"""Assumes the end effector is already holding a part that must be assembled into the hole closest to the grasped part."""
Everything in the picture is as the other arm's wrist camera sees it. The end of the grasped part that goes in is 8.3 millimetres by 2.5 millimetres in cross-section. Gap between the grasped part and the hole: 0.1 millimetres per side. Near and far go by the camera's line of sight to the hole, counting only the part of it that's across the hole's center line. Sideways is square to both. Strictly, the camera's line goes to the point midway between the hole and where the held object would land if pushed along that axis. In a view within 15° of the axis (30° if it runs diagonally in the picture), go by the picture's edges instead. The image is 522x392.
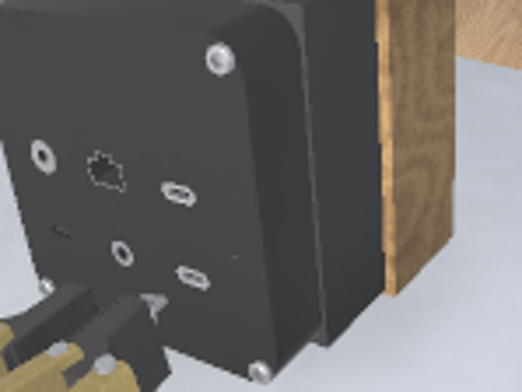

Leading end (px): [155, 298]
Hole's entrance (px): [192, 277]
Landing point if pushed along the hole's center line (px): [191, 269]
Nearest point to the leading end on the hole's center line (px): [156, 306]

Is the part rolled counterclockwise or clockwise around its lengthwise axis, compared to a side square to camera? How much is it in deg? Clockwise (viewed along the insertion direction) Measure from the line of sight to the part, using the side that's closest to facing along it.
Hard to tell from this view: somewhere between 68.0 degrees clockwise and 23.0 degrees clockwise. I'd look again from closer, or from another side.

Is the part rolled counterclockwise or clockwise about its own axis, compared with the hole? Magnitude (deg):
Can't tell exactly from this view: somewhere between 14.0 degrees clockwise and 31.0 degrees counterclockwise. A closer look or another angle would help.

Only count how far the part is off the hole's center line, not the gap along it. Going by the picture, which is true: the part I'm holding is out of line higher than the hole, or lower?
higher

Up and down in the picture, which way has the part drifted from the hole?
Up

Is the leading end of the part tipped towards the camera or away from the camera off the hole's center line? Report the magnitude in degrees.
Unclear from this view: somewhere between 11.0 degrees towards and 22.0 degrees away. A closer look or another angle would help.
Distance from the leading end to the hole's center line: 2.6 mm
